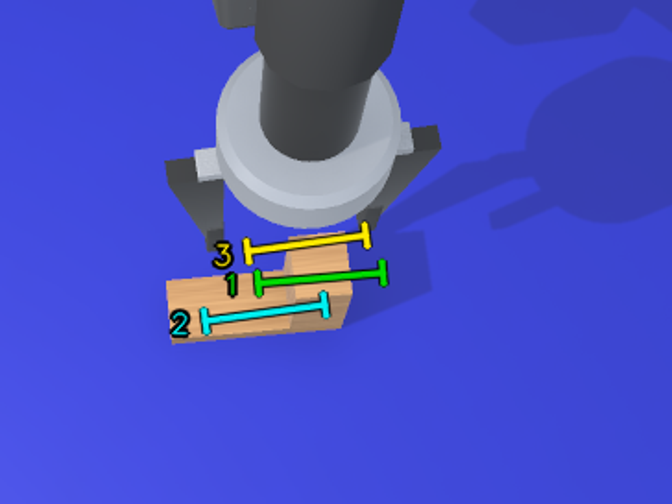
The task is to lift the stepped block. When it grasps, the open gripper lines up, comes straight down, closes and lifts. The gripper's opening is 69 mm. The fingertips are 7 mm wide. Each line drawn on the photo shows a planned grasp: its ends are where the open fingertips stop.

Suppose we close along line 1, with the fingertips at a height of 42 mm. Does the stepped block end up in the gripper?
Yes
